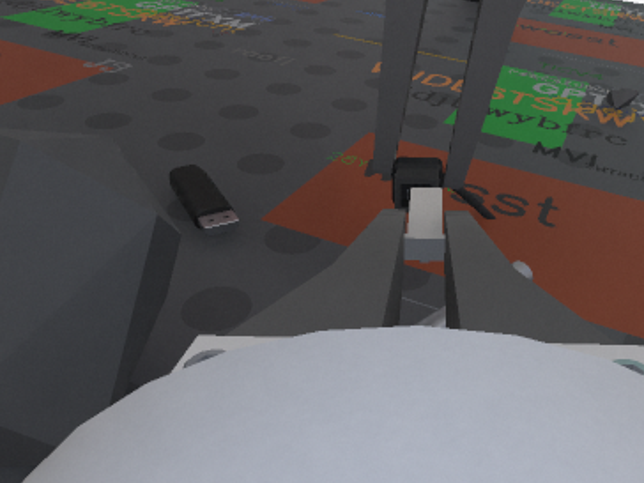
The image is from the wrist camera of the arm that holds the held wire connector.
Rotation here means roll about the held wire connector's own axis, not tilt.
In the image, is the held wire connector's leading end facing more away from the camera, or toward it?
Away
